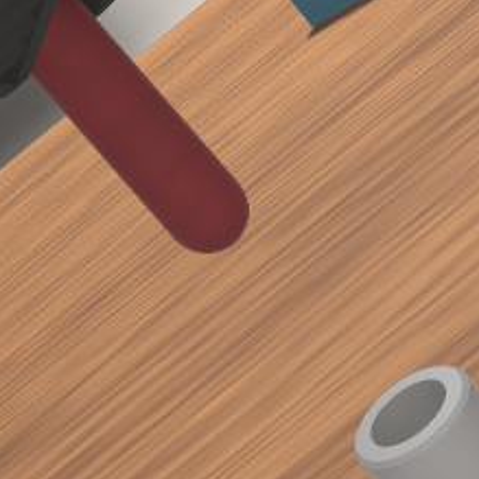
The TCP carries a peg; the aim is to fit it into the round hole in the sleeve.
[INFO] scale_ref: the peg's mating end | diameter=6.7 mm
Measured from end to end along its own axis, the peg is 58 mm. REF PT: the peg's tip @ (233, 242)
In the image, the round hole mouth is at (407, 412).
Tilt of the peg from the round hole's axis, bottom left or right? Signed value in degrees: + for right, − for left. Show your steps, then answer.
Bottom at (233, 242)
20 mm back along its center line: (64, 48)
If it were straight, that would be at (69, 46)
The difference has a component of 5.7 px left
At about 13.01 px/mm, that's 5.7 / 13.01 = 0.4 mm
Its rear end leans asin(0.4 / 20) = 1° that way, so its bottom points right
Answer: 1
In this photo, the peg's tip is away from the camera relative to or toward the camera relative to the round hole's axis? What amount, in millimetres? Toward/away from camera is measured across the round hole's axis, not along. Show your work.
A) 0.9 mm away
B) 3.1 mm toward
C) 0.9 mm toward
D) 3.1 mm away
Bottom at (233, 242), round hole at (407, 412)
Gap along the axis ≈ 18.1 mm
Pushed straight in, it lands at (377, 413)
Its miss has a component of 18.9 px away from the camera
Scale that way ≈ 6.14 px/mm
Offset = 18.9 / 6.14 = 3.1 mm
Answer: D
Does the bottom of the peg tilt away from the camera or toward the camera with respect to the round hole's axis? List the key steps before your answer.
Bottom at (233, 242)
20 mm back along its center line: (64, 48)
If it were straight, that would be at (69, 46)
The difference has a component of 3.2 px away from the camera
At about 1.67 px/mm, that's 3.2 / 1.67 = 1.9 mm
Its rear end leans asin(1.9 / 20) = 5° that way, so its bottom points toward the camera
Answer: toward
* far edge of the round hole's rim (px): (393, 396)
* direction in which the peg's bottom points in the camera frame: [0.66, 0.75, 0.01]
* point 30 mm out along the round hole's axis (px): (161, 117)
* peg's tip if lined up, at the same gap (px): (260, 236)
